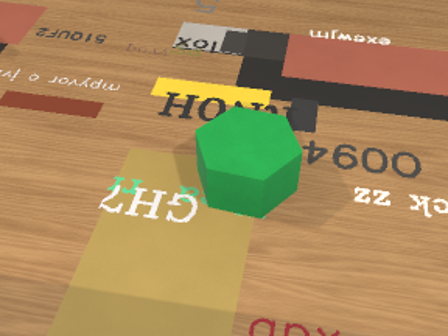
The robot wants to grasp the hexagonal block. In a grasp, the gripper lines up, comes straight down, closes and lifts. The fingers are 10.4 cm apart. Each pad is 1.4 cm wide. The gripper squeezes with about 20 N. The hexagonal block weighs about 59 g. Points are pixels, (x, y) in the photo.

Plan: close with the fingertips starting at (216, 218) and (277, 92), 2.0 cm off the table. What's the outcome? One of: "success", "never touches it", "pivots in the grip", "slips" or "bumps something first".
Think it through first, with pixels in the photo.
Way in: clear.
The fingers overlap it by 1.0 cm from their tips.
Width at the pads: 5.0 cm
Once gripped, the pads press on it head-on.
Weight: about 59 g
Center of mass: (247, 161), 0.0 cm horizontally from the middle of where it's gripped
The pads can hold that.
Answer: success
